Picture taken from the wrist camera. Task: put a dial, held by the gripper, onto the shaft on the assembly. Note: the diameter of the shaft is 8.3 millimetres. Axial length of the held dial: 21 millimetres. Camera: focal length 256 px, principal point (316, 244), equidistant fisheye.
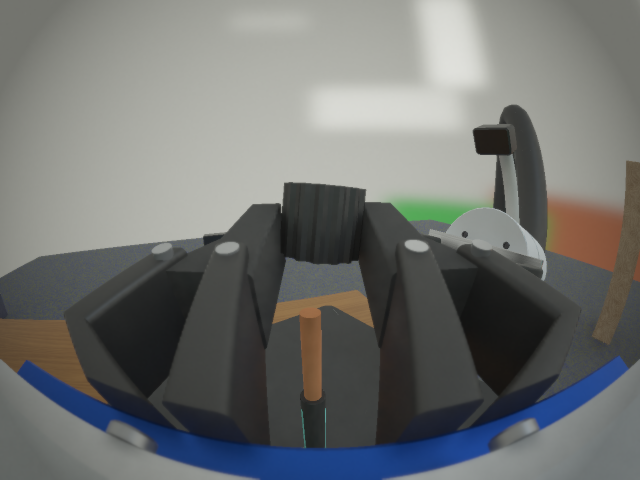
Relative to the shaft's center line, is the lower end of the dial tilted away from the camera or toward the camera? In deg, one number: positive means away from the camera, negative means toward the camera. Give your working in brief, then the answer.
If it were straight, the dial would be seen about 74° from end-on
It's seen about 77° from end-on
Its top leans 77 - 74 = 3° away from the camera, so its lower end points toward the camera
So: -3
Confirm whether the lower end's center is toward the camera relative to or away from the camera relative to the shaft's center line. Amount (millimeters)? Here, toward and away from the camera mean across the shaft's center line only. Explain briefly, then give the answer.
Lower end at (319, 253), shaft at (310, 312)
Gap along the axis ≈ 26.2 mm
Pushed straight on, it lands at (320, 325)
Its miss has a component of 13.1 px toward the camera
Scale that way ≈ 1.39 px/mm
Offset = 13.1 / 1.39 = 9.4 mm
So: Toward, 9.4 mm
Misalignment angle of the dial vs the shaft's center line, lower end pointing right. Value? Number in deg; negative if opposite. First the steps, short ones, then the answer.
Lower end at (319, 253)
20 mm back along its center line: (325, 188)
If it were straight, that would be at (318, 188)
The difference has a component of 6.7 px right
At about 3.35 px/mm, that's 6.7 / 3.35 = 2.0 mm
Its top leans asin(2.0 / 20) = 6° that way, so its lower end points left
So: -6
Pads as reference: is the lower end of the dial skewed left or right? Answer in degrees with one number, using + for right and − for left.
-6
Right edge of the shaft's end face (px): (321, 312)
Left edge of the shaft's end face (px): (299, 312)
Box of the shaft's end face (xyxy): [299, 307, 321, 318]
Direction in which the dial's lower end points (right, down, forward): [-0.08, 0.98, 0.20]
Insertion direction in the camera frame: [0.02, 0.97, 0.25]
